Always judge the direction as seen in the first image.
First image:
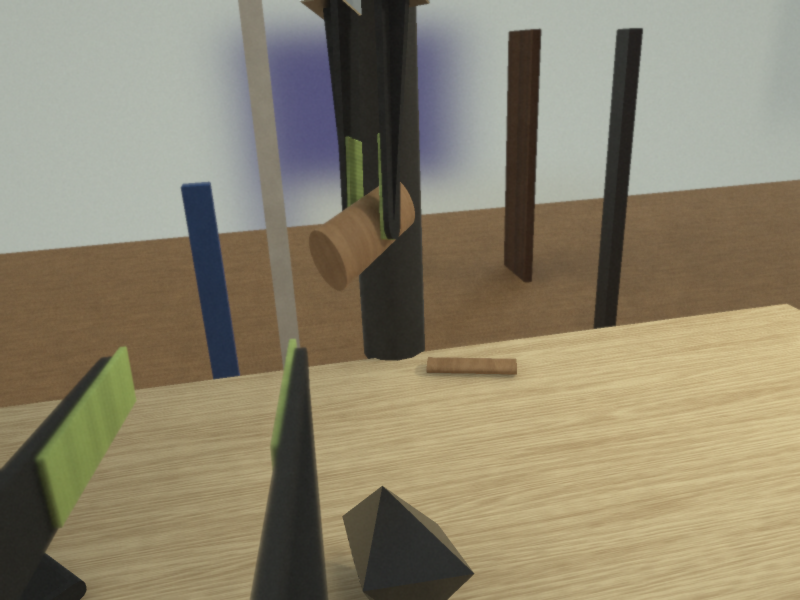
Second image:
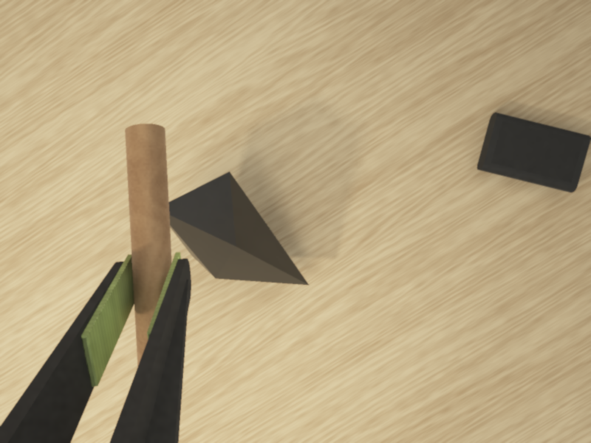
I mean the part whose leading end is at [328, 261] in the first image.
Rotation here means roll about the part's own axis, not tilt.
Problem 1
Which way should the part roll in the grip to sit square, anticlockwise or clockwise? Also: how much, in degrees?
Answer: 17° clockwise
